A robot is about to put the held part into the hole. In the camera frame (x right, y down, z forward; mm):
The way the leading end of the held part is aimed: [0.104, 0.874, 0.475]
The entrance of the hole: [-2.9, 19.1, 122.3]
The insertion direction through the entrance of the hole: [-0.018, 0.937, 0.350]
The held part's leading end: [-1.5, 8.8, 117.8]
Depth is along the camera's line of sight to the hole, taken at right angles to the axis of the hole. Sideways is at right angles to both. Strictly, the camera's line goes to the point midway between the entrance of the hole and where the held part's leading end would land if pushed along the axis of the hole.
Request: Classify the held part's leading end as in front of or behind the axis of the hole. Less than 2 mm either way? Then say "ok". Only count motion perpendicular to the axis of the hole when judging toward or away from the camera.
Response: ok
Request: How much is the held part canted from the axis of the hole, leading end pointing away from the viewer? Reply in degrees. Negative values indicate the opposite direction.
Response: 8
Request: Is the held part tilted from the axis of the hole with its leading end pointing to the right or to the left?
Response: right
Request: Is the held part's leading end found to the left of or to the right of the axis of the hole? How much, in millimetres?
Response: right, 1.3 mm
